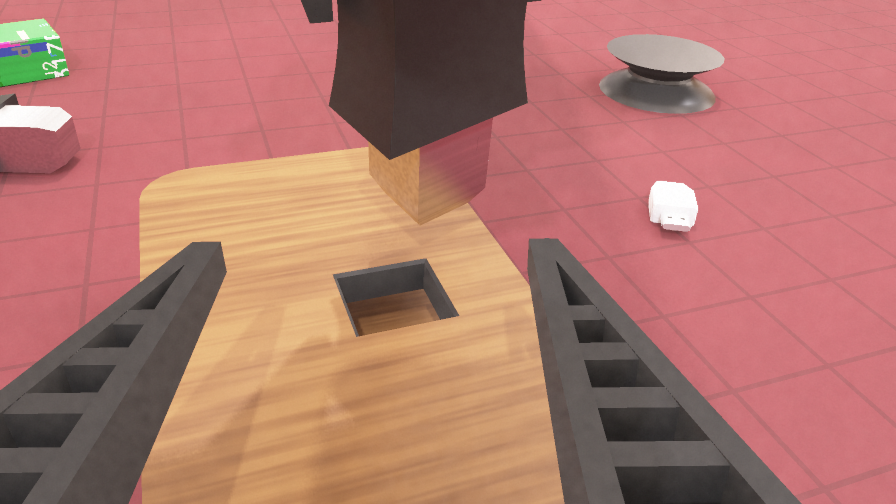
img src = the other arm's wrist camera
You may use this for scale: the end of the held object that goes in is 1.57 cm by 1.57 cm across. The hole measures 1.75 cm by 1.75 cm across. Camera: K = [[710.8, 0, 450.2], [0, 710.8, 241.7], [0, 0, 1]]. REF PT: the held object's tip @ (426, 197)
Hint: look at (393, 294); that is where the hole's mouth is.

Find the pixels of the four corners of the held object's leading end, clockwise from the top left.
(385, 192), (432, 172), (467, 202), (419, 225)
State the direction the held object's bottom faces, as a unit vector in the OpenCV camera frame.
[-0.05, 0.72, 0.69]
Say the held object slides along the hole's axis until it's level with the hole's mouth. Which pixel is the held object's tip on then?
(425, 247)
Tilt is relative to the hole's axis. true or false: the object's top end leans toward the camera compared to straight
true
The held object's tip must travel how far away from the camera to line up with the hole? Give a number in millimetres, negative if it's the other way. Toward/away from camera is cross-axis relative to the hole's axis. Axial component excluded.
-16
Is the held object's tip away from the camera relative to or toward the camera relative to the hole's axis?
away
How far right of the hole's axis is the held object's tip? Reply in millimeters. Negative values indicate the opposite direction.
+6
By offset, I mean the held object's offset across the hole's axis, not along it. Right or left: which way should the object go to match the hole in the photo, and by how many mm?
Left, 6 mm
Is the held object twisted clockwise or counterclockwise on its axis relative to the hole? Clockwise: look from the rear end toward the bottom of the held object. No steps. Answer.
counterclockwise
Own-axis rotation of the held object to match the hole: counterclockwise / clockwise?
clockwise
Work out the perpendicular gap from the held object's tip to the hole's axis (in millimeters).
17 mm
